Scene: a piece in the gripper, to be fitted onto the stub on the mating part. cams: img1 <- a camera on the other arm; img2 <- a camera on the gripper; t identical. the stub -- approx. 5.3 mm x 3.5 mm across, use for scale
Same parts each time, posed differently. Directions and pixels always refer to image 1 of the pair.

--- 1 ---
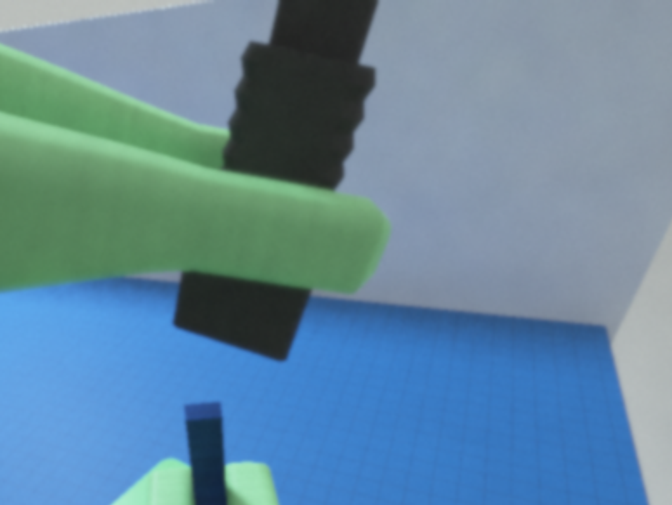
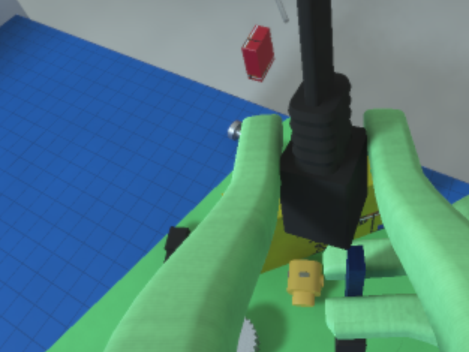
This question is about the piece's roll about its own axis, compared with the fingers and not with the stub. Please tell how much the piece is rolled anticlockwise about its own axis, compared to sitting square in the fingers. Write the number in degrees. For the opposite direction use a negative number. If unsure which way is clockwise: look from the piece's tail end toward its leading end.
-21
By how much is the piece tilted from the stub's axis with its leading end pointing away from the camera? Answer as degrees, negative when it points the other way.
-2
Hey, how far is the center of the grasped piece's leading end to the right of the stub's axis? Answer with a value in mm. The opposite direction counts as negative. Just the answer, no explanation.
6
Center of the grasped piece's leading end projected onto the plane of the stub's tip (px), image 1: (240, 383)

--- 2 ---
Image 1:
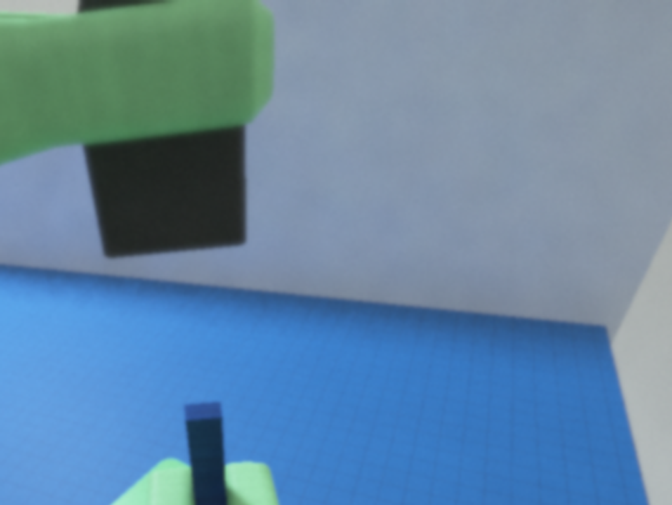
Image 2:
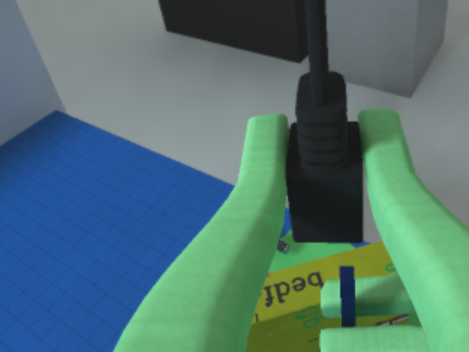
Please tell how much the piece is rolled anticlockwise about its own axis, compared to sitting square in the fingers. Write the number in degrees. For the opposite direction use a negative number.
-3
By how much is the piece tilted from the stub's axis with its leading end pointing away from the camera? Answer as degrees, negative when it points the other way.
0
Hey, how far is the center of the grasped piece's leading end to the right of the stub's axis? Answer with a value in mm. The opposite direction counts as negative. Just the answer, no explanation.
-1
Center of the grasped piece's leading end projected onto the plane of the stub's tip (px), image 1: (191, 396)

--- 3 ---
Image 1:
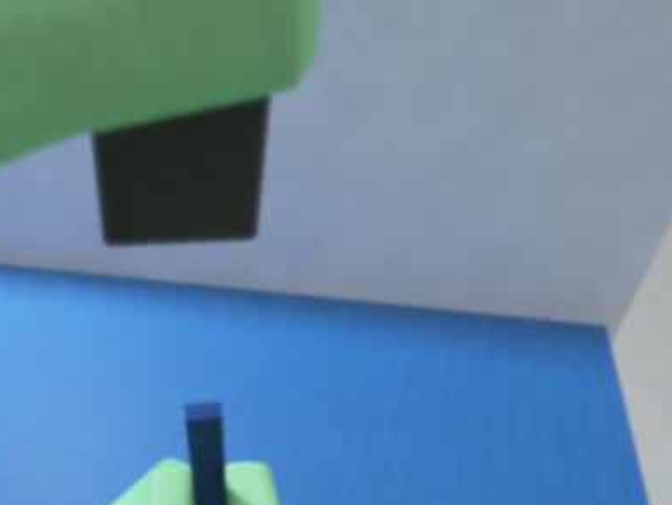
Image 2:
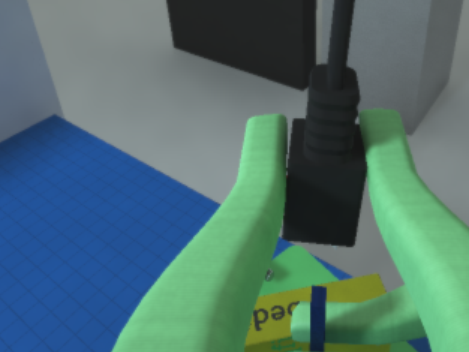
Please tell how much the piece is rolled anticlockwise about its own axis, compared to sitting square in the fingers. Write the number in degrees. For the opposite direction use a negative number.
-2
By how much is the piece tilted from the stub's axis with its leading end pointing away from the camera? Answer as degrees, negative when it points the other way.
4
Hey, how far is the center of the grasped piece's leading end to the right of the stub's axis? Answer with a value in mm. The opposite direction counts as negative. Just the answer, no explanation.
-1
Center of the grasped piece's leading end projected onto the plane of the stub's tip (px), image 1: (195, 409)

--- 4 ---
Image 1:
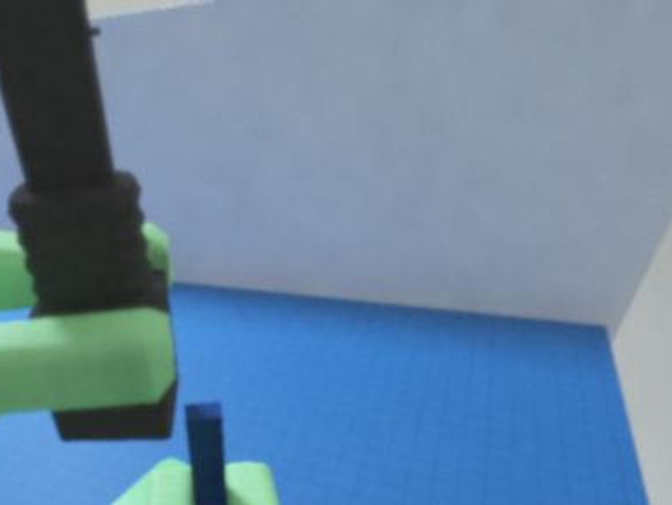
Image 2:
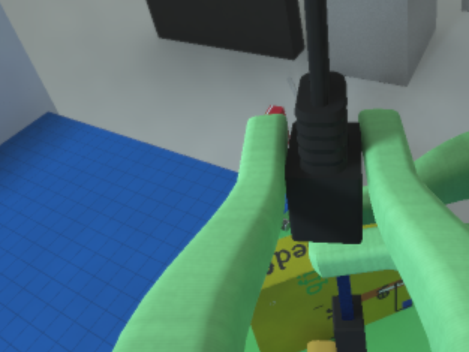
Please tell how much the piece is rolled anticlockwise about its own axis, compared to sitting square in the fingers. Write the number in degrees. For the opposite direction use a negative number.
-5
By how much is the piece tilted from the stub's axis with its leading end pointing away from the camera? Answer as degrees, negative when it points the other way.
3
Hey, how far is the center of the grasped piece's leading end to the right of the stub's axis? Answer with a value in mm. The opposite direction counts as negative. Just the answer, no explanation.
-11
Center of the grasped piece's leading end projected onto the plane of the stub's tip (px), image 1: (123, 412)

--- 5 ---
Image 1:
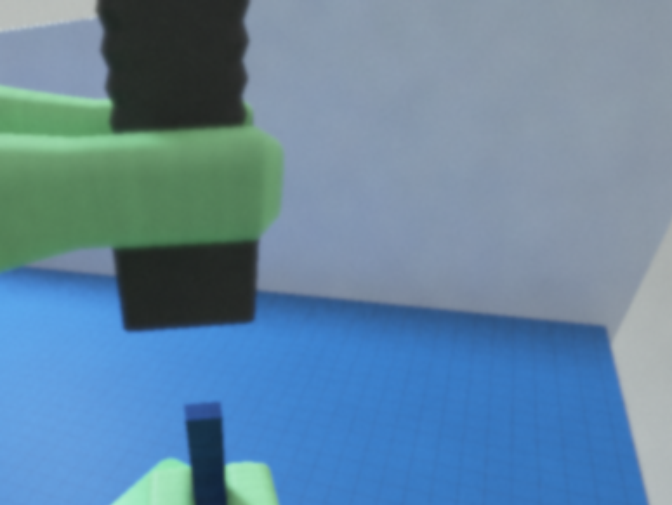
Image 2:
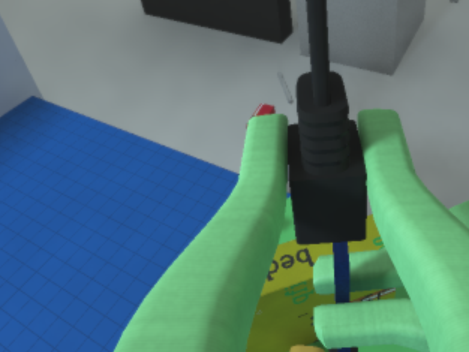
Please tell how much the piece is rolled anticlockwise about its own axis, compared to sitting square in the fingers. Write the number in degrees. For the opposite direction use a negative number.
3
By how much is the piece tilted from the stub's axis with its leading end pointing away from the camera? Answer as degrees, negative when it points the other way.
0
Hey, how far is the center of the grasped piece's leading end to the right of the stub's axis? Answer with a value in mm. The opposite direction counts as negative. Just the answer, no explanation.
-1
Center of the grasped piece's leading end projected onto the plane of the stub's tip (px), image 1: (195, 400)
